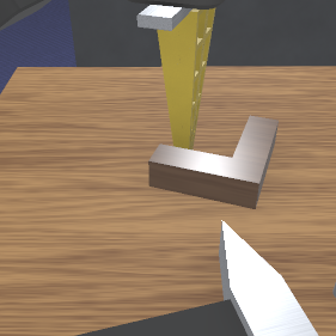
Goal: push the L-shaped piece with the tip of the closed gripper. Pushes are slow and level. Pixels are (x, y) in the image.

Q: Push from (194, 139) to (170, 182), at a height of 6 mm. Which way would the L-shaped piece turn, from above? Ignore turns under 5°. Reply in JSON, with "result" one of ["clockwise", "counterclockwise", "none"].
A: {"result": "counterclockwise"}
